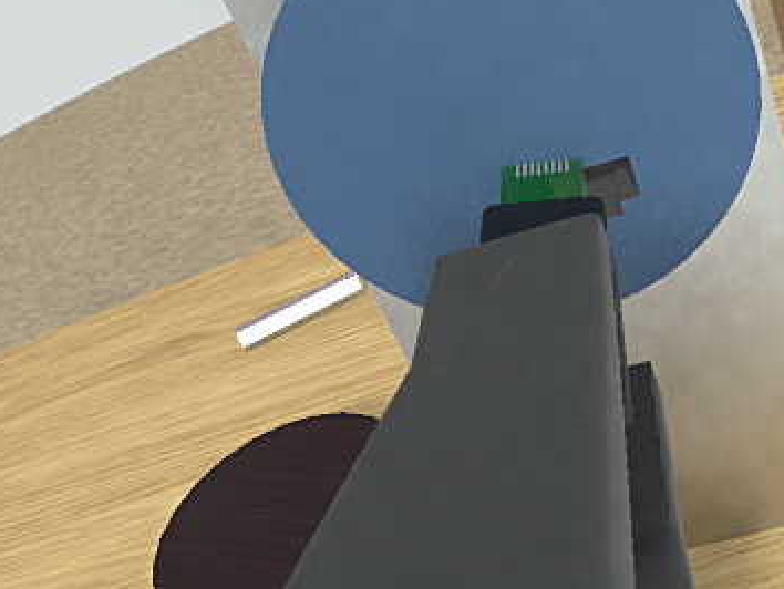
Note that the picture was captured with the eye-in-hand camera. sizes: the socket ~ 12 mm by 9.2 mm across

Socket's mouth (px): (595, 187)
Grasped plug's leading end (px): (544, 180)
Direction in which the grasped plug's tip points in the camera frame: [0.00, -0.62, 0.78]
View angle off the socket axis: 29°
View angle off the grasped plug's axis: 30°
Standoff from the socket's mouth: 0 mm
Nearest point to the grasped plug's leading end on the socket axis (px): (595, 188)
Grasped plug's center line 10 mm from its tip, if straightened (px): (545, 215)
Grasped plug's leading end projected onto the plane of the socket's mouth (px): (544, 179)

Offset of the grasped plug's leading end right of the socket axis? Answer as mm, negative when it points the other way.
-7

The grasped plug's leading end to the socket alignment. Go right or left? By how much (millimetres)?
Right, 7 mm

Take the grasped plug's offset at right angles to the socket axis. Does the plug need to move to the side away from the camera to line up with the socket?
Yes

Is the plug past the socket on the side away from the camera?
No

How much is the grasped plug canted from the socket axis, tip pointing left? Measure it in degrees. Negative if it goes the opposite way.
0

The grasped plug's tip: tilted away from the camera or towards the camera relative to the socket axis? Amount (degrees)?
Towards, 1°

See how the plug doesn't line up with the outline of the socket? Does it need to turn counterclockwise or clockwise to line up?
counterclockwise

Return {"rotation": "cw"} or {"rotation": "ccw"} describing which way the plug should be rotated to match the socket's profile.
{"rotation": "ccw"}
